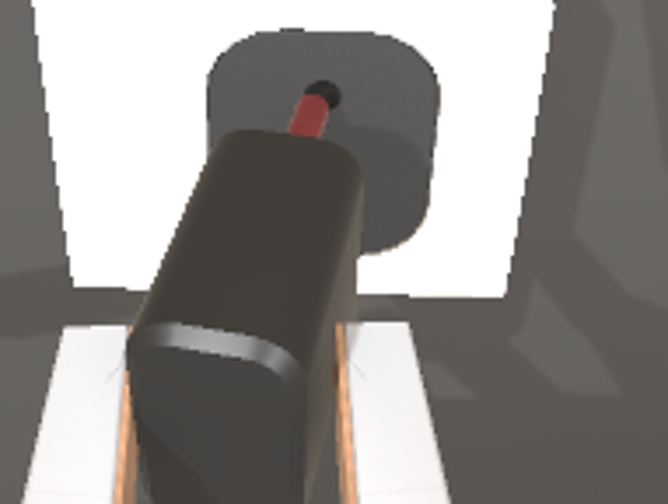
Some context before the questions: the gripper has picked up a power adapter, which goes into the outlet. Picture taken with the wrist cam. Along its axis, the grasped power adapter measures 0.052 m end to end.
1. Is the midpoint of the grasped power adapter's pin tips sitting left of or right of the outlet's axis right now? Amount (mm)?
left, 1 mm
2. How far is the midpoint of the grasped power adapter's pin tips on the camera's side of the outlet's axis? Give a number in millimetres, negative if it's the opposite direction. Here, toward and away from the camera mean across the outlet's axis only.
0
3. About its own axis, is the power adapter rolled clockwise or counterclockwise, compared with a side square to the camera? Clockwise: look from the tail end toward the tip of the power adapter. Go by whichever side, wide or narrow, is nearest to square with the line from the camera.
counterclockwise
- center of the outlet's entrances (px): (320, 151)
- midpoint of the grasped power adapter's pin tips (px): (312, 161)
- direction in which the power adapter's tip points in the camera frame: [0.22, -0.70, 0.68]
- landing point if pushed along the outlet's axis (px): (312, 149)
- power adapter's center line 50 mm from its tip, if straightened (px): (307, 444)
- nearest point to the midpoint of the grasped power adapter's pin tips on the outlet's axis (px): (320, 164)
